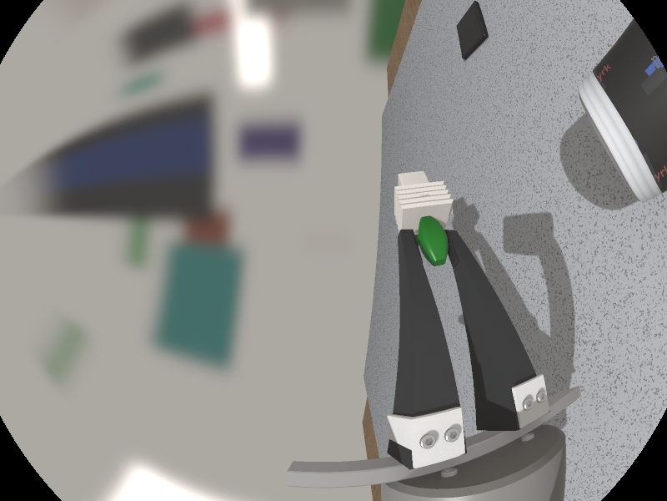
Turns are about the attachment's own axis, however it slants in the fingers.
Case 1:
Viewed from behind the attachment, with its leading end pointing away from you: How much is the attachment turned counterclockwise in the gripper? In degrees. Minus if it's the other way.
13.0

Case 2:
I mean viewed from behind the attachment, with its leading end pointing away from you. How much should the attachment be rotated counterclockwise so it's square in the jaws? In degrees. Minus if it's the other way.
-13.0
